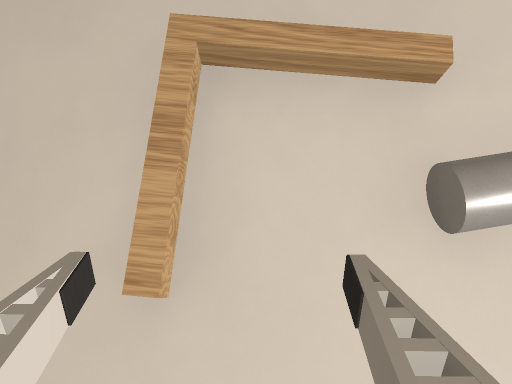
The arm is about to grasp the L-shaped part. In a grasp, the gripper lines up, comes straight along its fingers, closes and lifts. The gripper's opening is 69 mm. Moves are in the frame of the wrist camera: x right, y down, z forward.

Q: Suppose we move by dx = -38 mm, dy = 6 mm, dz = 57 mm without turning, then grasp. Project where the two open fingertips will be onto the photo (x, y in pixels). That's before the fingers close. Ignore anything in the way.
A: (59, 255) and (223, 257)

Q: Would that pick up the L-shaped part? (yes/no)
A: no
